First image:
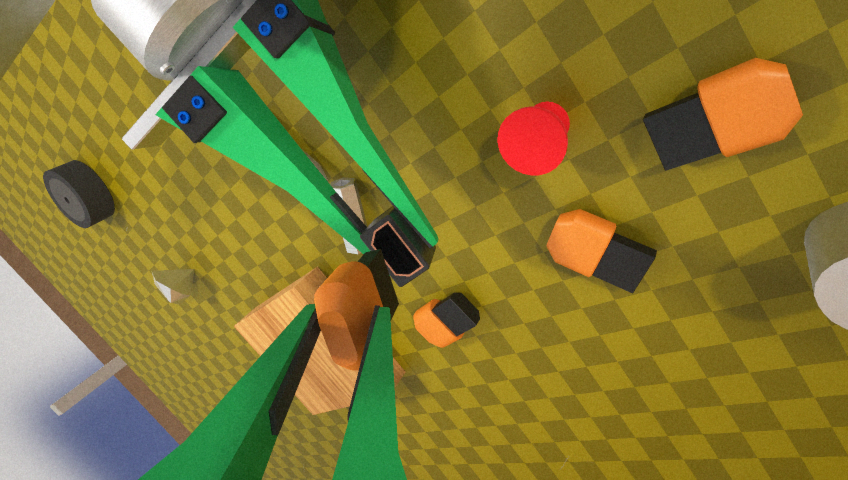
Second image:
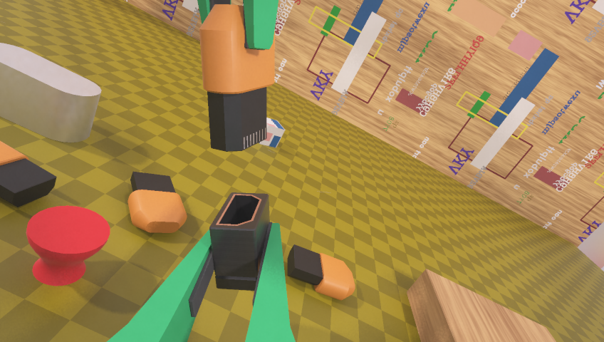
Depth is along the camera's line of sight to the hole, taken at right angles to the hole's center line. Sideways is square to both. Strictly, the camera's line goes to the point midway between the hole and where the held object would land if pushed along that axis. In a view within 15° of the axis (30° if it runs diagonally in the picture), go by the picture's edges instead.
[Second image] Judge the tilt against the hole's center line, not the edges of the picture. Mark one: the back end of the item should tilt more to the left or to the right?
left

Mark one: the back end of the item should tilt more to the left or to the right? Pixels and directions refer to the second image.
left

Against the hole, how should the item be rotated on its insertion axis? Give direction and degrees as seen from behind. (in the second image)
Anticlockwise 21°

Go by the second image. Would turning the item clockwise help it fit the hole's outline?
No.

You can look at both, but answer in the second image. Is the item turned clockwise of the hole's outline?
Yes.

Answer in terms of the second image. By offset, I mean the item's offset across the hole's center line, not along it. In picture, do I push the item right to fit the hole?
No

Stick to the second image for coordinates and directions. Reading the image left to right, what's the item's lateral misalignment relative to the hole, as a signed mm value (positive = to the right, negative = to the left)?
+2 mm

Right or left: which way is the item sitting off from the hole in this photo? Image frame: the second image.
right
